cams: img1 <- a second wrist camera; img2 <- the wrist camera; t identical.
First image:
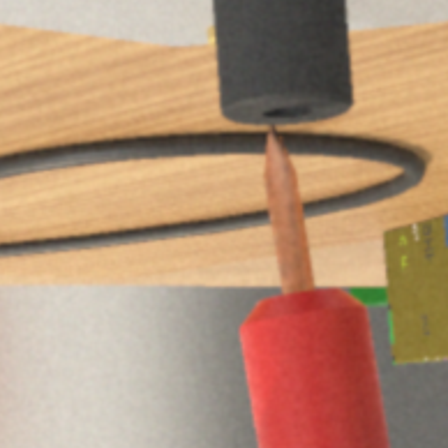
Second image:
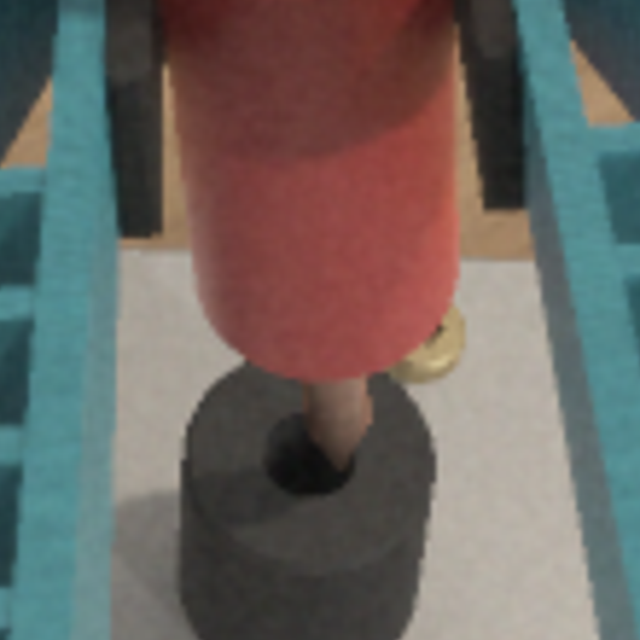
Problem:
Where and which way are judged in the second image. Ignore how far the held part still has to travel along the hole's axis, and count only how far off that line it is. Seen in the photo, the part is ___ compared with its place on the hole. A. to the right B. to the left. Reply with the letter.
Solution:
A

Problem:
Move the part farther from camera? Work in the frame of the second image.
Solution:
Yes

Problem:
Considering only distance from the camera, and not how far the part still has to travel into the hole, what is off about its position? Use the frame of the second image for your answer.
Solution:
It is too close to the camera

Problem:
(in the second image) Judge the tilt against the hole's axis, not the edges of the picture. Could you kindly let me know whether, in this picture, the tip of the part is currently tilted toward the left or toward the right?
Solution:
The tip is tilted toward the right.

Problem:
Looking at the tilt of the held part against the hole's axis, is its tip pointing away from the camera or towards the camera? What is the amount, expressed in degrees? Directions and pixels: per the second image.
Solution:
away, 1°

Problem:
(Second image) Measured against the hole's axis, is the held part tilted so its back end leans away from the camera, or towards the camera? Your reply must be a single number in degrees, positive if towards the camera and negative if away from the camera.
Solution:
1

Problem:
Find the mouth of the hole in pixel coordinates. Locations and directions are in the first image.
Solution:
(287, 112)

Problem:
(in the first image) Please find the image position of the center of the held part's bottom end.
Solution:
(271, 125)

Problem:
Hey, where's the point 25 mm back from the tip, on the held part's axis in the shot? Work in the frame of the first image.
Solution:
(317, 402)

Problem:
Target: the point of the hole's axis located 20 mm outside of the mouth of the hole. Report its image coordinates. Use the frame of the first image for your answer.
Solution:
(304, 334)

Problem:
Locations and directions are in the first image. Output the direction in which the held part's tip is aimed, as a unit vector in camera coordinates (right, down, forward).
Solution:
[-0.16, -0.99, 0.05]

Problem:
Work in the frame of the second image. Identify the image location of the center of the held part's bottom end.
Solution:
(340, 466)

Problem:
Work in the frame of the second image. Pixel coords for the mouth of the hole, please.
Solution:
(309, 454)

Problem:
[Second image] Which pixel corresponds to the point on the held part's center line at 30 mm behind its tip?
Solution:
(314, 93)

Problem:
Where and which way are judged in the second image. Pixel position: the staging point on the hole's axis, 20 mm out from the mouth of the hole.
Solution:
(332, 215)

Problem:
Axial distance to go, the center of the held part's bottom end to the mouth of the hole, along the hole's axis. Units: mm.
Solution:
1.2 mm

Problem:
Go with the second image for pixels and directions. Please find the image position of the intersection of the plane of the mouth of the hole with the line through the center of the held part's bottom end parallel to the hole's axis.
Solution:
(338, 479)

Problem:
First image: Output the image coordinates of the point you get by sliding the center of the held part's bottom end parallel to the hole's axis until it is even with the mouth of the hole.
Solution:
(270, 111)

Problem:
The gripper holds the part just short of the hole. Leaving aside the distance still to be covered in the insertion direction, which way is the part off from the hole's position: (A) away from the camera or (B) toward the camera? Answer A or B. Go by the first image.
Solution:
B
